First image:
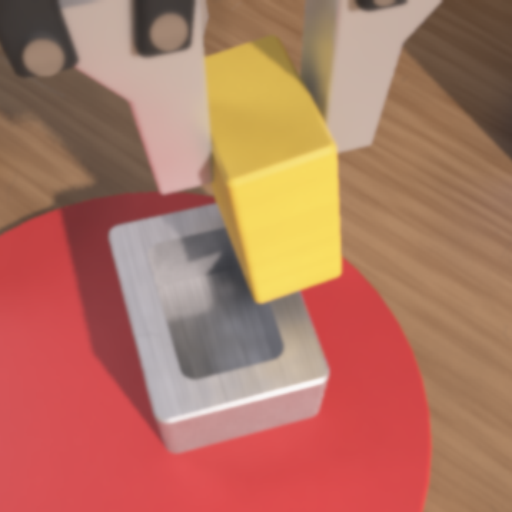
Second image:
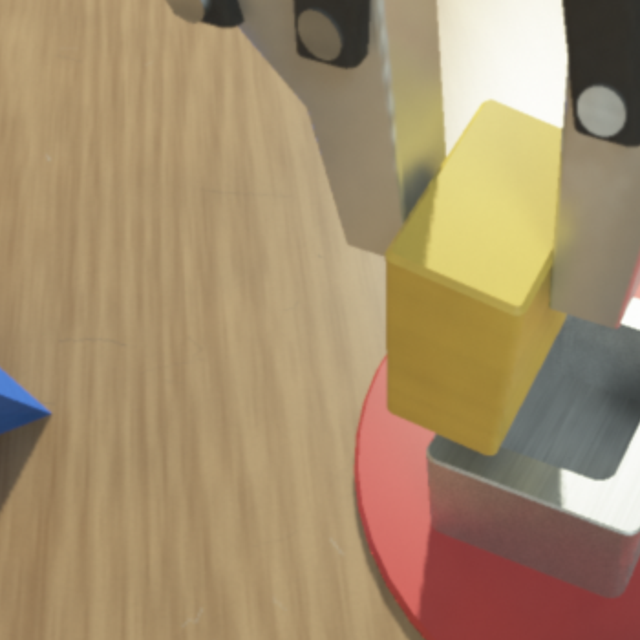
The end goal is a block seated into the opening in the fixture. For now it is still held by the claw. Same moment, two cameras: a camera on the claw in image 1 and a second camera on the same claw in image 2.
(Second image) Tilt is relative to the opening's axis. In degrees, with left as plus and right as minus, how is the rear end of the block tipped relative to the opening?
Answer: -5°
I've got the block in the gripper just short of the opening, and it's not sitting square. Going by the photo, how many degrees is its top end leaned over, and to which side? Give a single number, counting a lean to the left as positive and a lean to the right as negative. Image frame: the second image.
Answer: -5°
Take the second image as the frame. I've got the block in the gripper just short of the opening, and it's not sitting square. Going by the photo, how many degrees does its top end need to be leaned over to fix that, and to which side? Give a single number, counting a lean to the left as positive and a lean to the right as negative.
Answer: 5°
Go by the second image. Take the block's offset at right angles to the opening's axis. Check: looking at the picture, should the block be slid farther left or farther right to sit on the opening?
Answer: Farther right
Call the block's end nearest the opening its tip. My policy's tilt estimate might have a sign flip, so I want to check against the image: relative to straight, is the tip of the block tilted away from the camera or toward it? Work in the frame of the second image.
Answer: The tip is tilted away from the camera.
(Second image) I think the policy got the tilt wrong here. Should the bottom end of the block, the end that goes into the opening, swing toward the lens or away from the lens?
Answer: toward
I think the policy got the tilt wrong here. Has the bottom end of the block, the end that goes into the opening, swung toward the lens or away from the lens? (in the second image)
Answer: away
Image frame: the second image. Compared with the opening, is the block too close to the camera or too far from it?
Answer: Too close
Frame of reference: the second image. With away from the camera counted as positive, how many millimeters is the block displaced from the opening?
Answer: -1.9 mm
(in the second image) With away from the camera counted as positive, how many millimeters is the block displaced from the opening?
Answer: -1.9 mm
